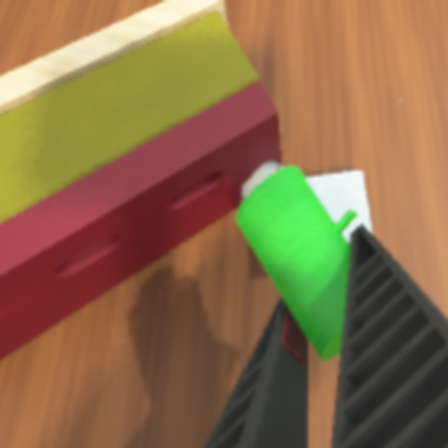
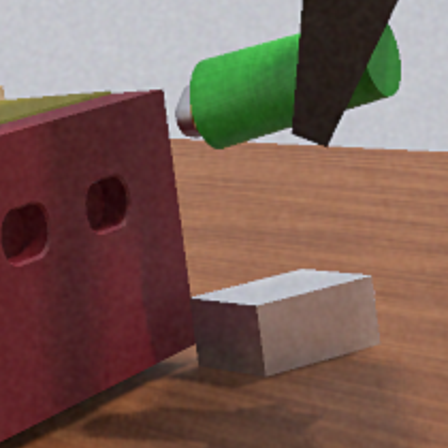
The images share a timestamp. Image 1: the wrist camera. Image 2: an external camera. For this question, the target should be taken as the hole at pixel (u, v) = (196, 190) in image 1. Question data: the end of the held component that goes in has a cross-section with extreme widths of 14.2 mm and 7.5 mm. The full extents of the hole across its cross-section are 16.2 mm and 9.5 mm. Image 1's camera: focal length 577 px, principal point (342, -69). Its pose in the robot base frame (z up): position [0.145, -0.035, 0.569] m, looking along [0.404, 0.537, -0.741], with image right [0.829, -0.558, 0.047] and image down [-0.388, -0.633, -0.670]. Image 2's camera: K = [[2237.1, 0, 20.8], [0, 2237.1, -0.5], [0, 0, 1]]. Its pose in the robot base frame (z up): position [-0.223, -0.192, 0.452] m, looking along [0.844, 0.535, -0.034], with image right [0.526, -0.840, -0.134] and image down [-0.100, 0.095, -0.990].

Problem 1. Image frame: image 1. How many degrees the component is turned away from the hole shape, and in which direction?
30° counterclockwise
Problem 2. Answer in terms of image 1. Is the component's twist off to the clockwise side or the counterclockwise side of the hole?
counterclockwise
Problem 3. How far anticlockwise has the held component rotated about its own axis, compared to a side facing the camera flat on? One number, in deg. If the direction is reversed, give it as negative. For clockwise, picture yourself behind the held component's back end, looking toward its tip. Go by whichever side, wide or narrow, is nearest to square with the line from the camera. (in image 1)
22
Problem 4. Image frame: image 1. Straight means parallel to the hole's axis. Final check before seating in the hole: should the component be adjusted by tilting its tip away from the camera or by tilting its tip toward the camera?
It should be adjusted by tilting its tip 10° toward the camera.
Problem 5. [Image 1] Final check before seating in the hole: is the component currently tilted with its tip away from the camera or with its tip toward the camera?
It is tilted with its tip 10° away from the camera.
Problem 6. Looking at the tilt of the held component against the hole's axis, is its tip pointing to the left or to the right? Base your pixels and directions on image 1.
Left
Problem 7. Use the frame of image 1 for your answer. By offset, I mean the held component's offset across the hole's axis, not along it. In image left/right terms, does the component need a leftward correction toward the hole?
Yes
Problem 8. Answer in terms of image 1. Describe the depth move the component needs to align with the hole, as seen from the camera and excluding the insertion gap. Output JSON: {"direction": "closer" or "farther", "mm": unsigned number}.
{"direction": "farther", "mm": 14}
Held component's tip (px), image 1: (258, 179)
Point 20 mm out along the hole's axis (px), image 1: (227, 255)
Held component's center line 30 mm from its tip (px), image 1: (321, 278)
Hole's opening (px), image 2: (108, 204)
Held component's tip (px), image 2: (187, 111)
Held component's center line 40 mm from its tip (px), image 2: (370, 57)
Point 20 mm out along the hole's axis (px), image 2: (199, 199)
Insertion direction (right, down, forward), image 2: [-0.84, 0.09, 0.53]
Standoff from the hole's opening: 12 mm
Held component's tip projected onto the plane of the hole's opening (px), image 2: (134, 115)
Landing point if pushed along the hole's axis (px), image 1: (237, 141)
